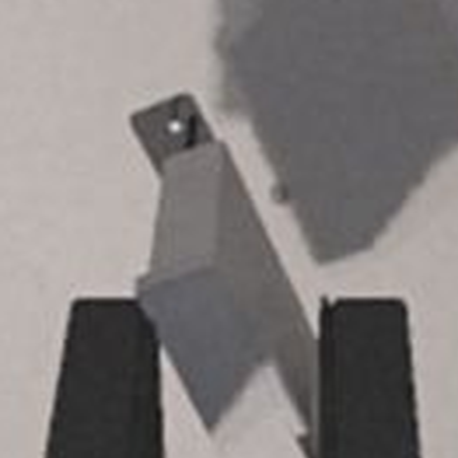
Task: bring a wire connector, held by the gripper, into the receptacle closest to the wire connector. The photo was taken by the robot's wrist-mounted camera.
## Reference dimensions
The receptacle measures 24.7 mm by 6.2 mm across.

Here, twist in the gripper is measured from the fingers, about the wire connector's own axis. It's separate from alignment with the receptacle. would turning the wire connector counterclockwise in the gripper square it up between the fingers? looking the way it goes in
no
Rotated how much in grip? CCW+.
+22°
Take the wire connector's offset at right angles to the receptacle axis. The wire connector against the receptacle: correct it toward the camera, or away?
away
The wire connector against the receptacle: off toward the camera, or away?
toward the camera
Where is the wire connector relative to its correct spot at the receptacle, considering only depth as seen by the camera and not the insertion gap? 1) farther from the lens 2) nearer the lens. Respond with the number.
2
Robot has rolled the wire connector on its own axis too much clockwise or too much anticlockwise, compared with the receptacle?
clockwise
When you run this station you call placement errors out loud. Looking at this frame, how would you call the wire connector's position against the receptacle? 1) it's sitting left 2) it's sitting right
2
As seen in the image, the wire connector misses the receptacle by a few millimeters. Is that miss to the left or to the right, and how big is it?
To the right, 2.8 mm
